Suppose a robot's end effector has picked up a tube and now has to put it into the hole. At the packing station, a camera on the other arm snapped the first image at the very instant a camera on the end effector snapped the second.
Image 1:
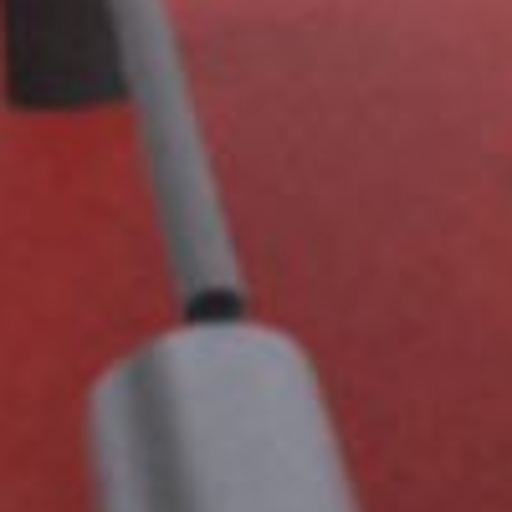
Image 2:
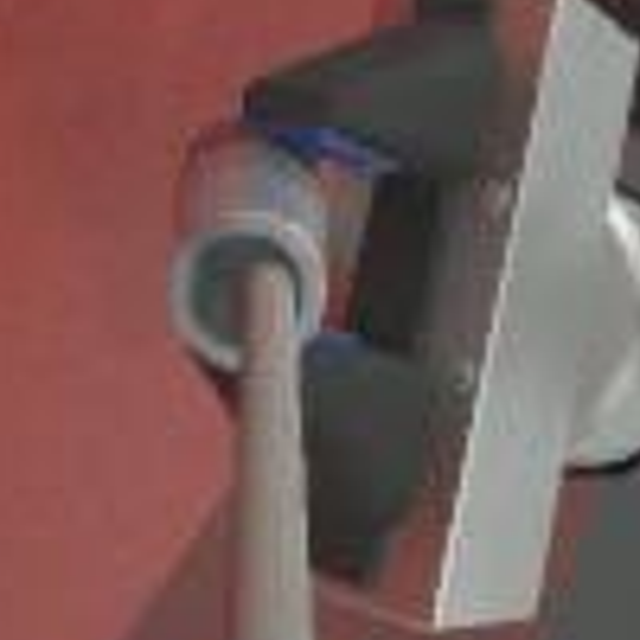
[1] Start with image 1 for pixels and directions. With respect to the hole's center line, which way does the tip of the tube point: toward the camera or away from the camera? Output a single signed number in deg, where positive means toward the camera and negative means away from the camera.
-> 0
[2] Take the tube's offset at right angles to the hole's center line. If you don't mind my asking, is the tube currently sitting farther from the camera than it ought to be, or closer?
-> closer
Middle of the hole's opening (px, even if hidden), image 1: (199, 404)
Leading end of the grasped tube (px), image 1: (213, 310)
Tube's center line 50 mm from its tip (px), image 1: (141, 27)
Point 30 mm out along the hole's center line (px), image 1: (152, 194)
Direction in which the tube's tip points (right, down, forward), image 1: [0.26, 0.53, -0.81]
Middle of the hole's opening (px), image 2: (245, 290)
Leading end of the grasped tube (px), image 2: (268, 289)
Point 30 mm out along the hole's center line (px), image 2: (242, 354)
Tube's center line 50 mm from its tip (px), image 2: (268, 415)
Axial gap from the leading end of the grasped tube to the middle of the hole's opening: 9.1 mm
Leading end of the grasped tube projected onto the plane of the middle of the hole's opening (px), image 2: (268, 272)
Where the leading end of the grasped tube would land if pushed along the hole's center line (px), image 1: (231, 380)
